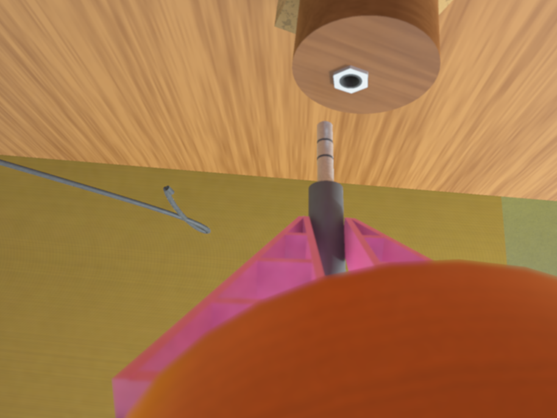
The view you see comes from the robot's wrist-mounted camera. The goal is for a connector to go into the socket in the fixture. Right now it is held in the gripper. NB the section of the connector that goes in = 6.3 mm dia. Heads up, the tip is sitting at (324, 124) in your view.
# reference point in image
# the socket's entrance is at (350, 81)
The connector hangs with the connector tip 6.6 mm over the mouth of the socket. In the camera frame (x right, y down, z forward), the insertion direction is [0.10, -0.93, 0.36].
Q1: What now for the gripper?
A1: Tilt the connector's tail end 5° left and 4° to the far side, pivoting on its tip. Move the connector 9 mm right and 19 mm to the near side. Then guide it straight in.
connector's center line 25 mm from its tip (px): (325, 177)
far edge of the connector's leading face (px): (324, 127)
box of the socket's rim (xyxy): [341, 75, 359, 87]
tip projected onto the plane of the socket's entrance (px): (325, 110)
